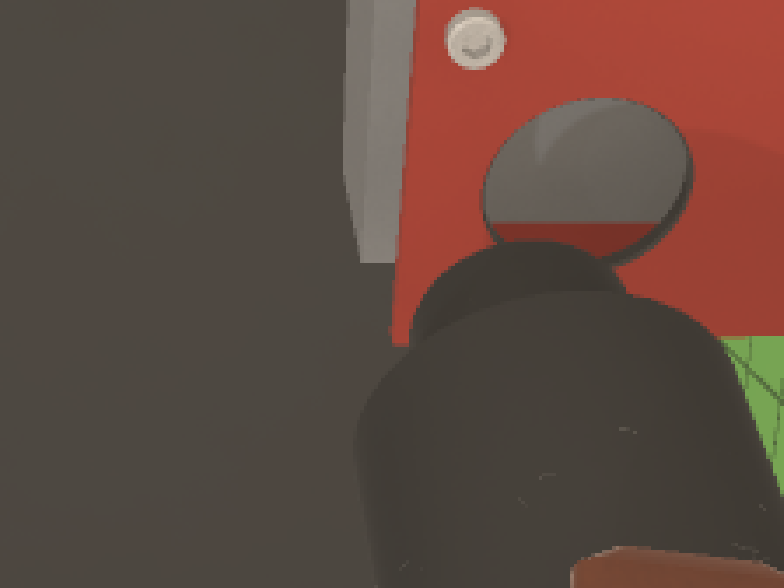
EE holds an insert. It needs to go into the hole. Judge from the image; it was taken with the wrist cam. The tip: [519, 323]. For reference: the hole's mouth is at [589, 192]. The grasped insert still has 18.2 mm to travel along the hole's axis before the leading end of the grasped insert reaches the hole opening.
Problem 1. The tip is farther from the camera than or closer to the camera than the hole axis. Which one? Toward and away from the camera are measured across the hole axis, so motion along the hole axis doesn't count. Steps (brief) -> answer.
Tip at [519, 323], hole at [589, 192]
Gap along the axis ≈ 18.2 mm
Pushed straight in, it lands at [488, 206]
Its miss has a component of 15.3 px closer to the camera
Scale that way ≈ 7.13 px/mm
Offset = 15.3 / 7.13 = 2.1 mm
So: Closer
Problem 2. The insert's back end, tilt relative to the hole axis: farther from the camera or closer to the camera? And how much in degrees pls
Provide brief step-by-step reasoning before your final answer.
If it were straight, the insert would be seen about 45° from end-on
It's seen about 45° from end-on
Its back end leans 45 - 45 = 0°
So: 0 deg
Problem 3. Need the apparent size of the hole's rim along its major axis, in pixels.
211 px
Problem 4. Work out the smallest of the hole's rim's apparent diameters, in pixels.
165 px
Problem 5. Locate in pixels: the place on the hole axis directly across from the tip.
[626, 306]
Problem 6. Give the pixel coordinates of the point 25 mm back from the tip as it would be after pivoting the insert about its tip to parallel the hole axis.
[570, 509]
